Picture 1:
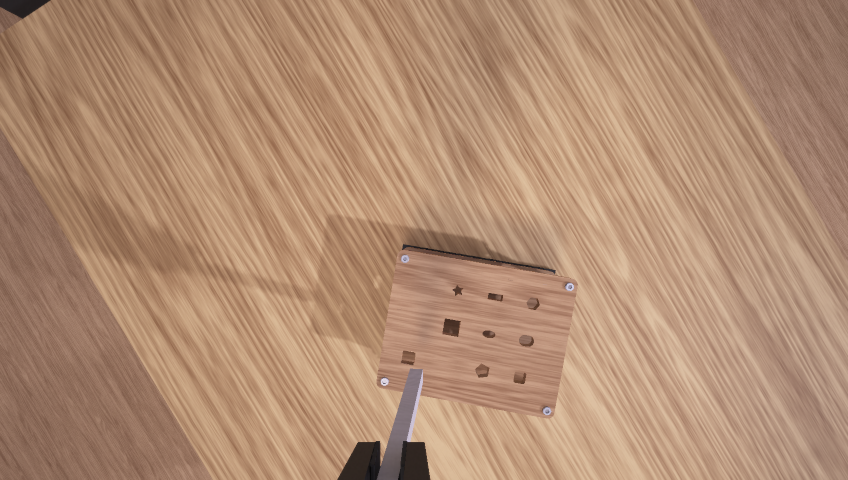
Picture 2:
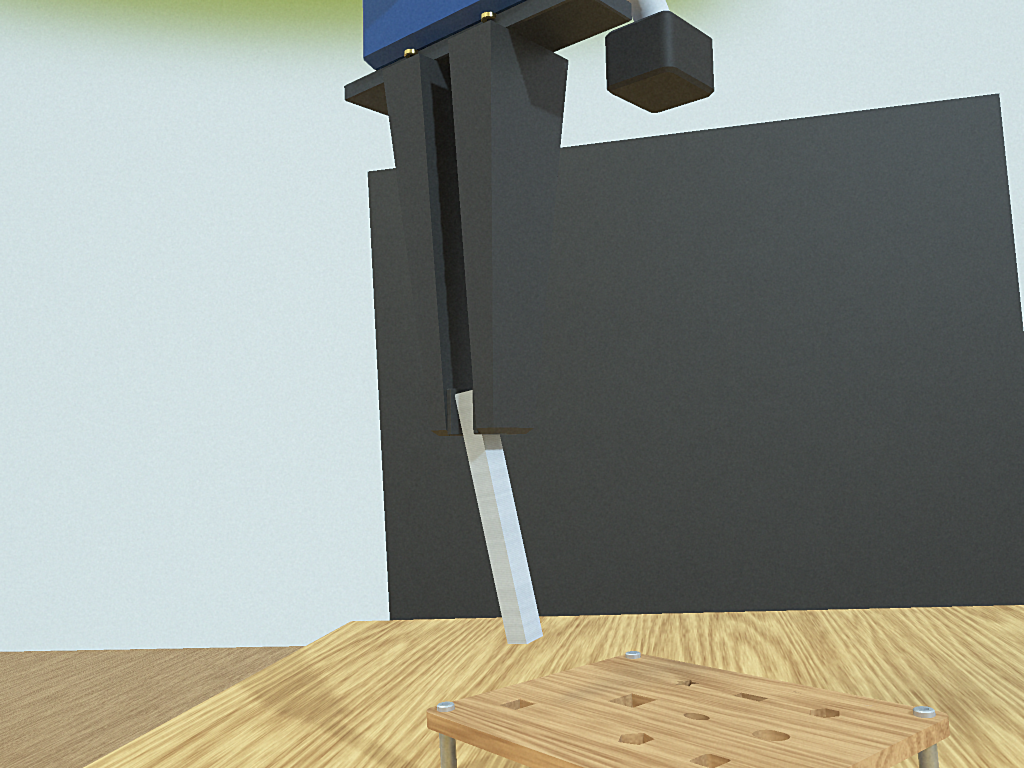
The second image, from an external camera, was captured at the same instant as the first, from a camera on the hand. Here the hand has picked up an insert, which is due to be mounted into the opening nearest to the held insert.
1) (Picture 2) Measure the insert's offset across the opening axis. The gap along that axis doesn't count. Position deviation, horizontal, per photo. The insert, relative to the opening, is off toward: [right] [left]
Right

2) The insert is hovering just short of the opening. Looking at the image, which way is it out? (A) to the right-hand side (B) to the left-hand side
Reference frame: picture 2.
A

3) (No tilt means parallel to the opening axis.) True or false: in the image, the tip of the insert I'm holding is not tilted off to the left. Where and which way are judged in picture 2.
True

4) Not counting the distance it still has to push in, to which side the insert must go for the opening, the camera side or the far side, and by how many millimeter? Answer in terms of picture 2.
To the far side, 6 mm.

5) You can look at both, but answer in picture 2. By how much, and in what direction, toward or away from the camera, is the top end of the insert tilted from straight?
2° toward the camera

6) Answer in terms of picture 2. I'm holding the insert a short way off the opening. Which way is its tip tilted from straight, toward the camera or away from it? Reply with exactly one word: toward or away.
away
